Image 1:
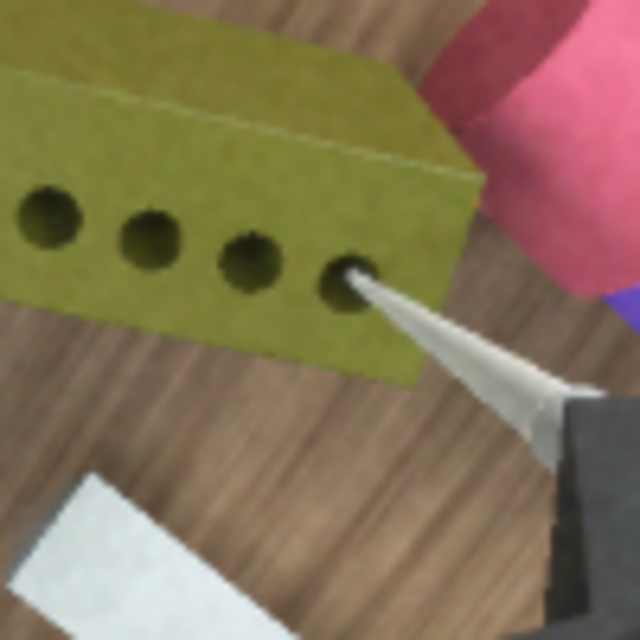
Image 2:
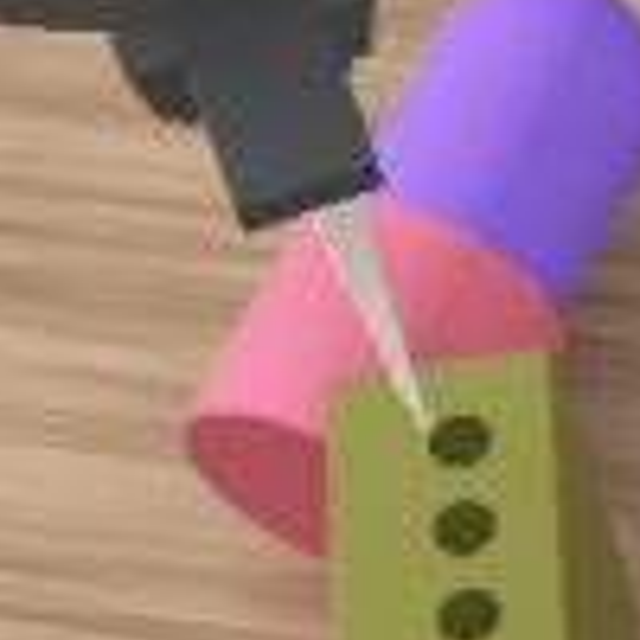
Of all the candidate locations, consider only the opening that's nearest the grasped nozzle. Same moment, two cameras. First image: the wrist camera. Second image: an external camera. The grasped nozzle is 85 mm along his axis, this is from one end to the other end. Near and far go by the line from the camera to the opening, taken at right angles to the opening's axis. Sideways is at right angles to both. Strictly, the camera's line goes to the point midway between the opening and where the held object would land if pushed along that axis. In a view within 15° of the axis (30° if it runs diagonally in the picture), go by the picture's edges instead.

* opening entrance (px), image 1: [349, 284]
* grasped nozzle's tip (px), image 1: [353, 277]
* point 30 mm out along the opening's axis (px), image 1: [400, 398]
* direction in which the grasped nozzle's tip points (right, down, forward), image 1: [-0.30, -0.35, 0.89]
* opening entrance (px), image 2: [460, 441]
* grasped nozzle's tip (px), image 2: [425, 426]
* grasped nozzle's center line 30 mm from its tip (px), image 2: [340, 224]
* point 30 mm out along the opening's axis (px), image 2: [405, 292]
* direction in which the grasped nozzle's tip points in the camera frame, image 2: [0.17, 0.69, 0.71]
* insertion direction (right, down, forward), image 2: [0.04, 0.51, 0.86]
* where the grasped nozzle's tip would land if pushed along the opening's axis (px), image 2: [436, 455]
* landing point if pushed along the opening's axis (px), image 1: [344, 258]
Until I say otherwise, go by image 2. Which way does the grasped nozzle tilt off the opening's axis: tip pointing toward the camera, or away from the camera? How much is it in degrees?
toward, 15.3 degrees
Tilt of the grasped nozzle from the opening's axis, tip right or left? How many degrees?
right, 1.7 degrees
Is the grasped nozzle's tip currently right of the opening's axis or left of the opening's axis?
left
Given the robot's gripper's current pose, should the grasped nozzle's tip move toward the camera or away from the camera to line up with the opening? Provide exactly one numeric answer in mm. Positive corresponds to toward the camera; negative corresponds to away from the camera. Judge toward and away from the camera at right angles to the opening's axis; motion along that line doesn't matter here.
-0.6
